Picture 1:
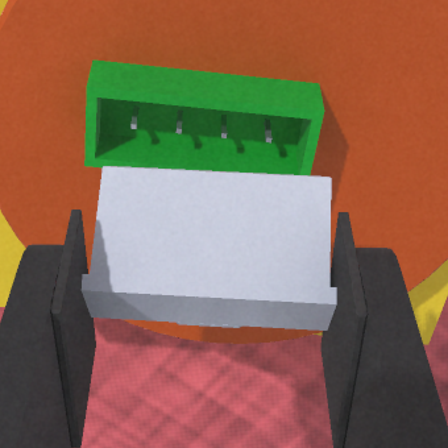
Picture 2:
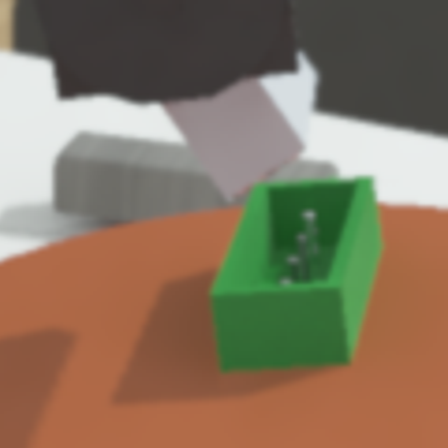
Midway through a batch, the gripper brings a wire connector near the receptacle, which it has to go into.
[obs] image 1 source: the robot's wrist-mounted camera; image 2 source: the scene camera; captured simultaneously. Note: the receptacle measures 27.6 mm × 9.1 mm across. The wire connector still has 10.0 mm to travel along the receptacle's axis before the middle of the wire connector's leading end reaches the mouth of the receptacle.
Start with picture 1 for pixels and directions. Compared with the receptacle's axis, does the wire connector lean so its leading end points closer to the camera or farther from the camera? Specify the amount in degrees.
closer, 28°

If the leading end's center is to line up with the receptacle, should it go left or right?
left

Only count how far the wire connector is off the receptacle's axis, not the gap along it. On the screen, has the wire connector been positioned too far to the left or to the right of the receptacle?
It has been positioned too far to the right.

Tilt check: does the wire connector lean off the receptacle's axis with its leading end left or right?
right

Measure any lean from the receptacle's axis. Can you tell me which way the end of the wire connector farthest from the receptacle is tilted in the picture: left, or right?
Left

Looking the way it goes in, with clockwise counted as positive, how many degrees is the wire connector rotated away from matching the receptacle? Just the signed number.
-6

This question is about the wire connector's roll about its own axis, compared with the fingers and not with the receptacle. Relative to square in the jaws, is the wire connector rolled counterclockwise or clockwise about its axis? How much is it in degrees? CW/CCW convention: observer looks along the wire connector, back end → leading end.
counterclockwise, 1°

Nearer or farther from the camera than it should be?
farther

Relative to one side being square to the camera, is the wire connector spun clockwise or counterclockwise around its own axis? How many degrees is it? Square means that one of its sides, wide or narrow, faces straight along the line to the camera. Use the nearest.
counterclockwise, 2°

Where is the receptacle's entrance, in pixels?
[201, 139]

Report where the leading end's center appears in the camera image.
[216, 187]

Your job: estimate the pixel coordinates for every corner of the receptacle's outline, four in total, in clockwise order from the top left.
[97, 97], [312, 119], [299, 178], [94, 158]

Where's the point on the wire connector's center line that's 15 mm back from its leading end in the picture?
[208, 301]

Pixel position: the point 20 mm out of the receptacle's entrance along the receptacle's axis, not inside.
[199, 230]

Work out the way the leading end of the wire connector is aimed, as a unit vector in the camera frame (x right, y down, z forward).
[0.07, -0.93, 0.36]

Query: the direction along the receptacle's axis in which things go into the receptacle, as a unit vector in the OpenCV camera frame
[0.02, -0.65, 0.76]

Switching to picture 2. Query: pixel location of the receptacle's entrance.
[295, 232]

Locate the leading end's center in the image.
[275, 137]

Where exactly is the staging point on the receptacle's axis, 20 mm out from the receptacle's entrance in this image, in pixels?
[270, 25]

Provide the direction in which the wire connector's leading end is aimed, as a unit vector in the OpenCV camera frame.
[0.57, 0.80, 0.19]

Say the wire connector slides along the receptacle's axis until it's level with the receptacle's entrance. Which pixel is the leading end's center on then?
[287, 240]

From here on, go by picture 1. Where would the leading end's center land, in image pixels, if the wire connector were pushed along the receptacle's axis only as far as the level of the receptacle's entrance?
[216, 144]

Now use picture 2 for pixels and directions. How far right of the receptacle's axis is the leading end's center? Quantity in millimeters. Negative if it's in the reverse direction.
-0.8

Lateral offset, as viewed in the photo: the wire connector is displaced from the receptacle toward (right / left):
Left
